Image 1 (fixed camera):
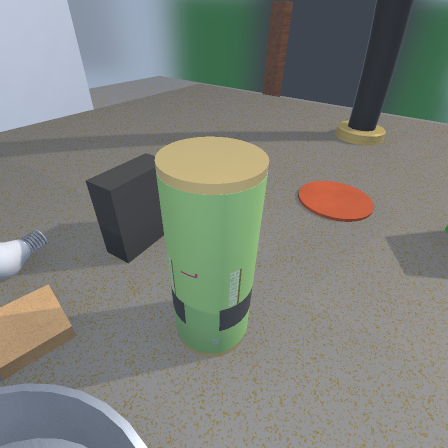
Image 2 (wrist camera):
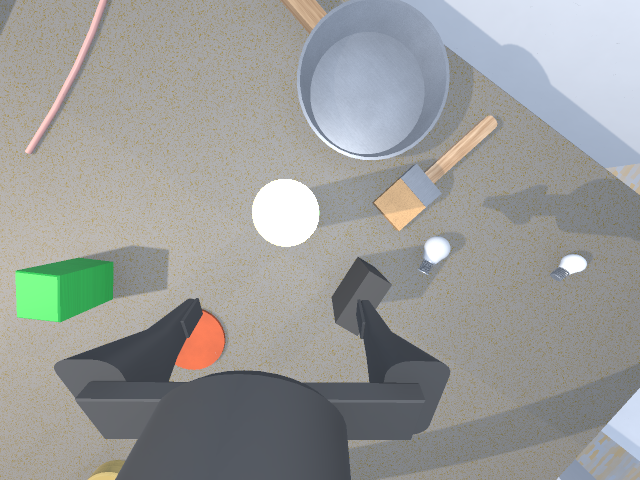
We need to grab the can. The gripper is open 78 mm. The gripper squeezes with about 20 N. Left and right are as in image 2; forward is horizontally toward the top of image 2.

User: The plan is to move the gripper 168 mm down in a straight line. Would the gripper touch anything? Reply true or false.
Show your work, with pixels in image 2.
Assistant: Path of the gripper's tip: [279, 306] to [301, 249]
Height above the table: 210 mm to 42 mm
Nothing is in the way.
Answer: false
